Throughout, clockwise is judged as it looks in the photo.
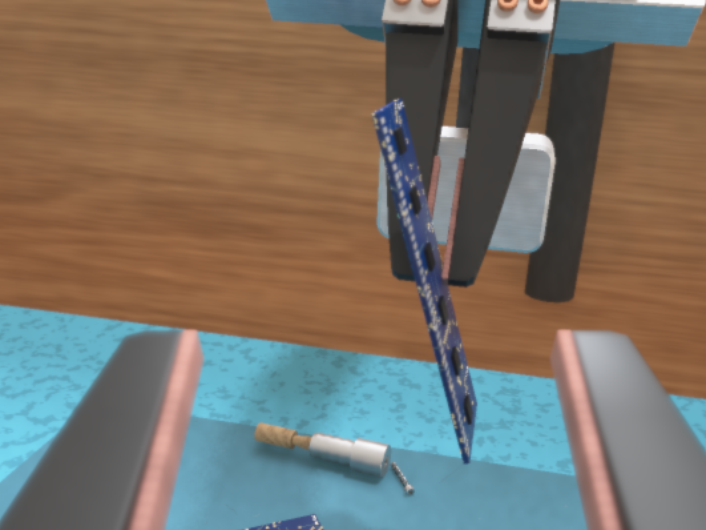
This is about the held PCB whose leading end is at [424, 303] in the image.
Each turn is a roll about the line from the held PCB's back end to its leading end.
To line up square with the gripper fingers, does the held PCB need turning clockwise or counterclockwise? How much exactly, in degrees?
clockwise, 19°
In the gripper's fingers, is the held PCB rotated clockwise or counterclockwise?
counterclockwise
